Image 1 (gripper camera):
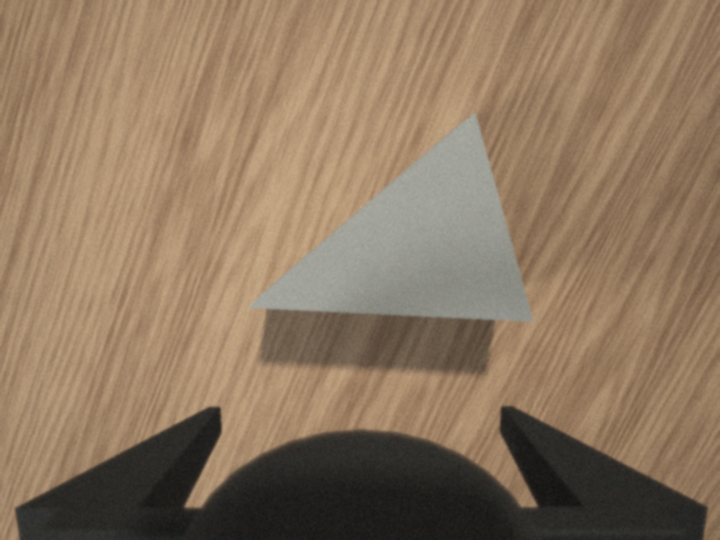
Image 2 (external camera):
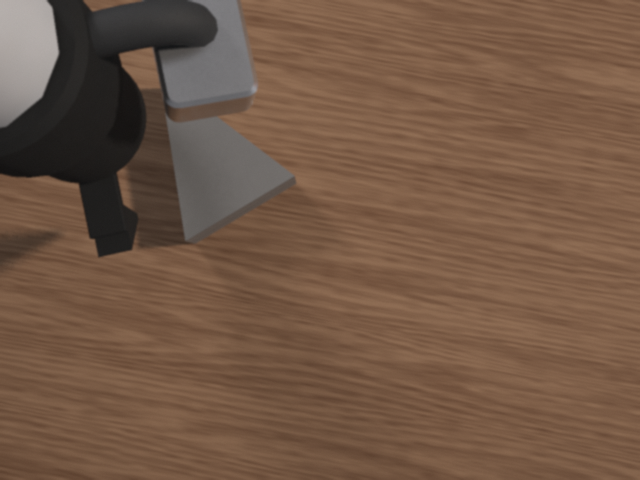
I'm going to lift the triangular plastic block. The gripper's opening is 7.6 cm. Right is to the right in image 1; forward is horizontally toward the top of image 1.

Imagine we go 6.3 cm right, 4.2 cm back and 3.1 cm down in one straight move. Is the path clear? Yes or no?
Yes
